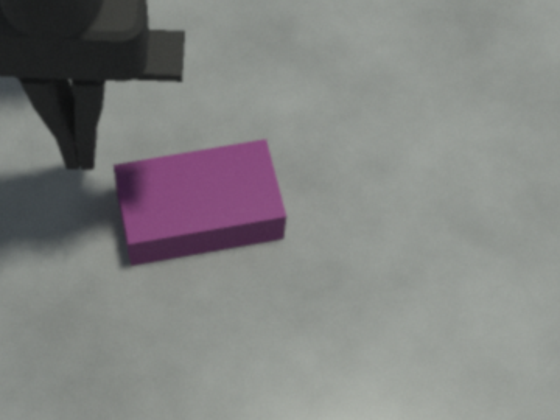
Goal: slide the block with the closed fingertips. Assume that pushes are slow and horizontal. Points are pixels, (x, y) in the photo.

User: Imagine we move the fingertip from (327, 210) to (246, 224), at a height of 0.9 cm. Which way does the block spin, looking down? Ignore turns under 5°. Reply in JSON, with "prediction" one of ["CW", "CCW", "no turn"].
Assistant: {"prediction": "CW"}
